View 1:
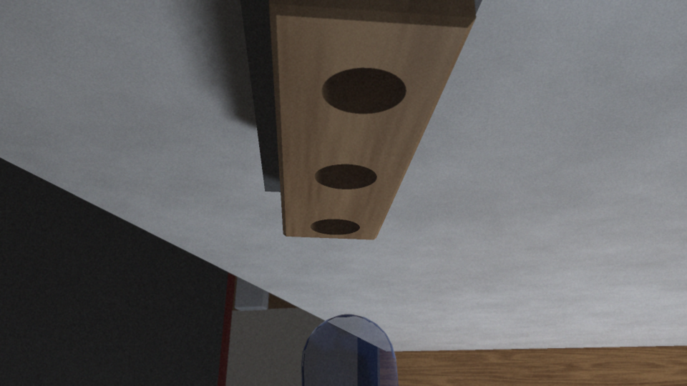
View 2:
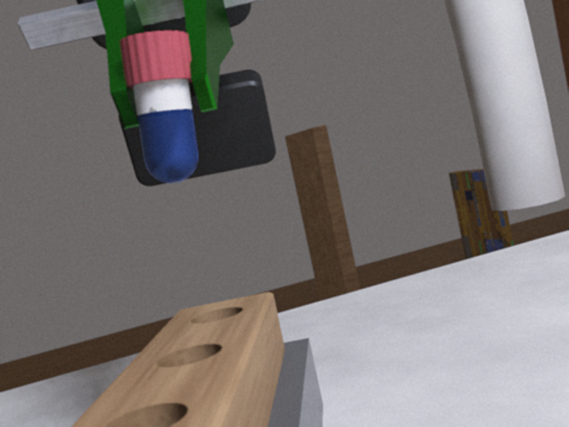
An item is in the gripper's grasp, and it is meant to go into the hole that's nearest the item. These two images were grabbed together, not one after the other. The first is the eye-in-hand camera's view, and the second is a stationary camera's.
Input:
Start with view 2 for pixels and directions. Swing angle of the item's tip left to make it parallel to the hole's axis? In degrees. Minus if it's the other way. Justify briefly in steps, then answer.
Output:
Tip at (174, 182)
30 mm back along its center line: (160, 83)
If it were straight, that would be at (152, 85)
The difference has a component of 7.9 px right
At about 3.37 px/mm, that's 7.9 / 3.37 = 2.3 mm
Its tail end leans asin(2.3 / 30) = 4° that way, so its tip points left
Answer: -4

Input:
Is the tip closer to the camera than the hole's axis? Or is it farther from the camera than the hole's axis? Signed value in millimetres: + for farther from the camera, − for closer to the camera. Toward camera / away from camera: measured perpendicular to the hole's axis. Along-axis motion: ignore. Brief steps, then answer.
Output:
View 2: tip at (174, 182), hole at (216, 315)
View 1: tip at (345, 315), hole at (363, 92)
Let g be the gap along the axis, d the offset away from view 2's camera, and s the offset to the right in view 2
s ≈ -3.7 mm
In view 2 it looks 41.7 mm out along the axis: 0.98 g + 0.2 d = 41.7
In view 1 it looks 39.0 mm out along the axis: 0.84 g - 0.53 d - 0.06 s = 39.0
Solving: g = 43.4 mm, d = -4.3 mm
Answer: -4.3

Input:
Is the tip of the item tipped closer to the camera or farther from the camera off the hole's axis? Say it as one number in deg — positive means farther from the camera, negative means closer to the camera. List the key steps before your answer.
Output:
If it were straight, the item would be seen about 90° from end-on
It's seen about 89° from end-on
Its tail end leans 90 - 89 = 1° closer to the camera, so its tip points farther from the camera
Answer: 1

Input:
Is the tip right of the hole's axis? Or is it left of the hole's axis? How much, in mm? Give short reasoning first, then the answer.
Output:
Tip at (174, 182), hole at (216, 315)
Gap along the axis ≈ 43.4 mm
Pushed straight in, it lands at (205, 320)
Its miss has a component of 12.0 px left
Scale that way ≈ 3.25 px/mm
Offset = 12.0 / 3.25 = 3.7 mm
Answer: 3.7 mm left
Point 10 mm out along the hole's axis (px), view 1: (363, 136)
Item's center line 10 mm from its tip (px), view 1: (349, 374)
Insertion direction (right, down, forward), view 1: [0.01, -0.93, 0.38]
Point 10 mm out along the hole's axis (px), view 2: (210, 284)
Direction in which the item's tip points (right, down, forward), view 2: [0.13, 0.99, 0.07]
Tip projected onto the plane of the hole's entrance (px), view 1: (348, 104)
